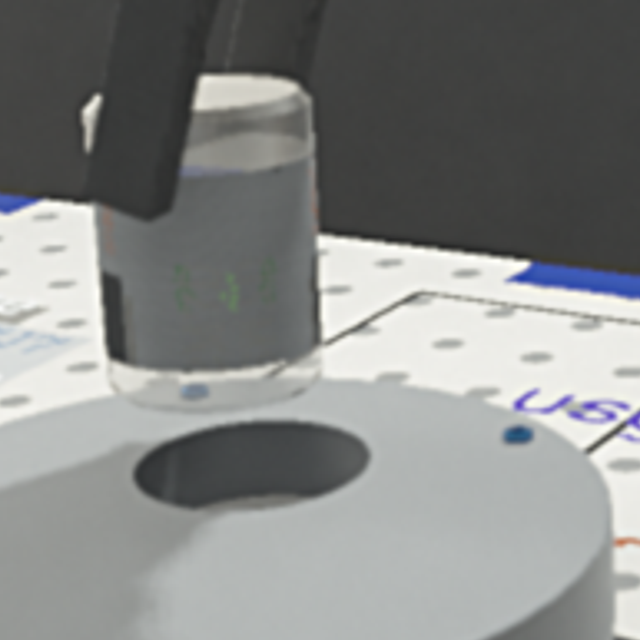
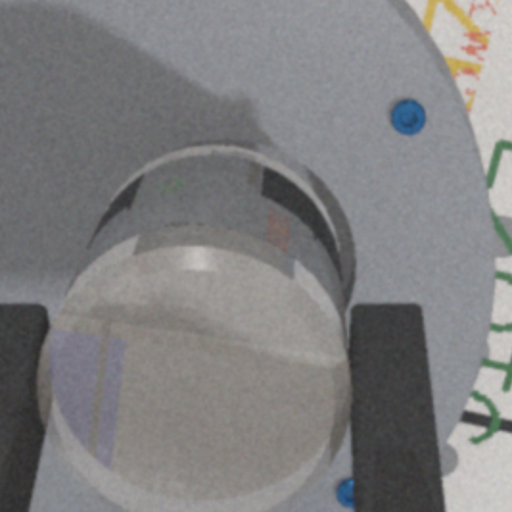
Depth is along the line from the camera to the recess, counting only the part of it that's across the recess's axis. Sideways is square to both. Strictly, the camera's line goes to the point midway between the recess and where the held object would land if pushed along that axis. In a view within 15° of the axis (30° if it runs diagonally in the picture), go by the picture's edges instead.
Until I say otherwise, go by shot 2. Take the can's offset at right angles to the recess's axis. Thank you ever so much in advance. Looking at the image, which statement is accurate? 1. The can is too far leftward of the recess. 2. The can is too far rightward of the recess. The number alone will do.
1
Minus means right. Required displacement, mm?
-1.9 mm
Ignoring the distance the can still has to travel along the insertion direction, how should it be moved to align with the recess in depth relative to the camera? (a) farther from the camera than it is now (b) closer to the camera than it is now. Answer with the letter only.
a
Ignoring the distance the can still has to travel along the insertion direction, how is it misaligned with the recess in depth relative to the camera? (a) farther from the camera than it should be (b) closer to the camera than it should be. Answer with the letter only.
b
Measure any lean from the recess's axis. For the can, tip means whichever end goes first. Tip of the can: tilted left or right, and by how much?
Left by 3.8°
